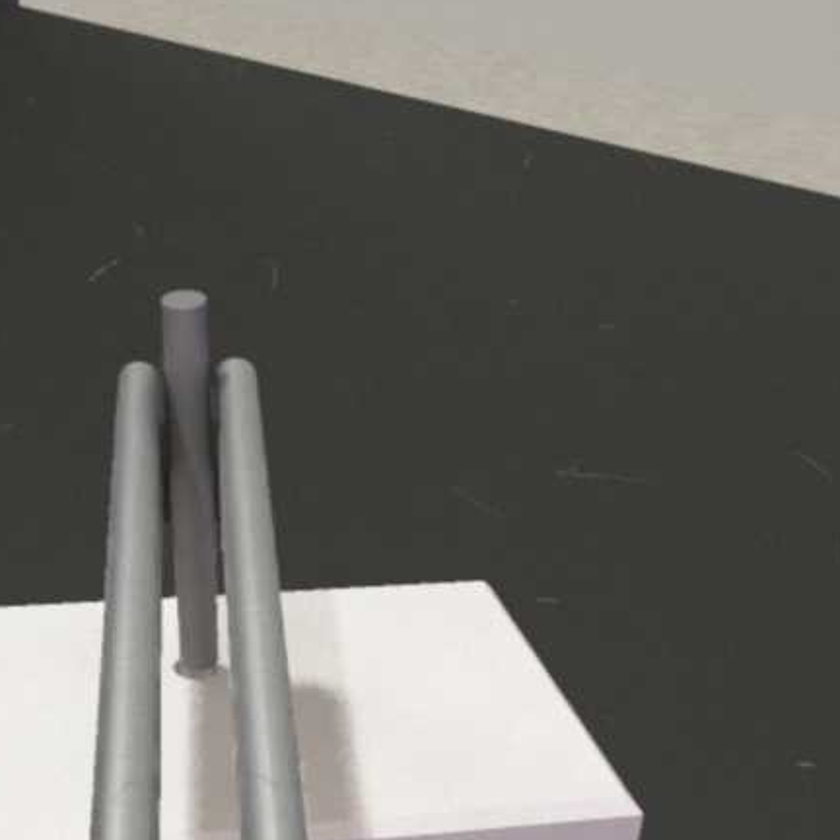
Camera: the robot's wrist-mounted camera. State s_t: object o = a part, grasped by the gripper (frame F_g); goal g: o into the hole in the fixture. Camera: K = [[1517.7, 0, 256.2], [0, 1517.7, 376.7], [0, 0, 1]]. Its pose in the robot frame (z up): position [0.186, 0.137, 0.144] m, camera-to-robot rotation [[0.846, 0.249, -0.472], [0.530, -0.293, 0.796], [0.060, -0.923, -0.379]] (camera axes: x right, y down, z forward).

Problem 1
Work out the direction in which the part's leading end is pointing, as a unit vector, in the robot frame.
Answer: [0.02, 0.12, -0.99]

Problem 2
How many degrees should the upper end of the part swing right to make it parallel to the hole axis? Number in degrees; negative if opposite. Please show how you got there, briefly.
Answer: Leading end at (199,658)
50 mm back along its center line: (186,361)
If it were straight, that would be at (215,348)
The difference has a component of 28.4 px left
At about 7.35 px/mm, that's 28.4 / 7.35 = 3.9 mm
Its upper end leans asin(3.9 / 50) = 4° that way, so its leading end points right
Answer: 4

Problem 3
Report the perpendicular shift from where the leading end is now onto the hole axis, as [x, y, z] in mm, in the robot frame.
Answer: [-0.7, 0.2, 0.0]

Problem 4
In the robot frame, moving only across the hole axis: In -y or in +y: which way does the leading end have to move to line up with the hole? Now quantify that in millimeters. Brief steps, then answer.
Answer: Move right ≈ -0.5 mm, along [0.84, 0.54, 0.00]
Move away from the camera ≈ 0.5 mm, along [-0.54, 0.84, 0.00]
y: -0.5 × 0.54 + 0.5 × 0.84 = 0.1 mm
Answer: +y, 0.1 mm

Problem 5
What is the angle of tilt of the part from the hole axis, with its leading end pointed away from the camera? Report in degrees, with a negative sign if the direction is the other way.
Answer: 5

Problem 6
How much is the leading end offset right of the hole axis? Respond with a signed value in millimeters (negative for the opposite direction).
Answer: 0.5

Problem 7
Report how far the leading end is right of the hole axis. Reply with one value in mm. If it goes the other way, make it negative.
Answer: 0.5

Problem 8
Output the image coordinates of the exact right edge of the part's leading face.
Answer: (219,657)

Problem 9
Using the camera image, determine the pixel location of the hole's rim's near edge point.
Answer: (194,679)

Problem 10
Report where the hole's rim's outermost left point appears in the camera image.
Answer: (174,665)

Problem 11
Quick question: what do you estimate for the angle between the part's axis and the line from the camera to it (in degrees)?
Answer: 52°

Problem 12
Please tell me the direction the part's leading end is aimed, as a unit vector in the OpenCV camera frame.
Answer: [0.02, 0.89, 0.46]

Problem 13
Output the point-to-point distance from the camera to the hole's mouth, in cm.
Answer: 23.3 cm

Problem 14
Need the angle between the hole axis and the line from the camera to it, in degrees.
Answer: 57°

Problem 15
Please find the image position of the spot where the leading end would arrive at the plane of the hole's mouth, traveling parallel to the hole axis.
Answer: (198,668)

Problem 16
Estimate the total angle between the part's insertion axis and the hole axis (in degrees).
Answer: 7°
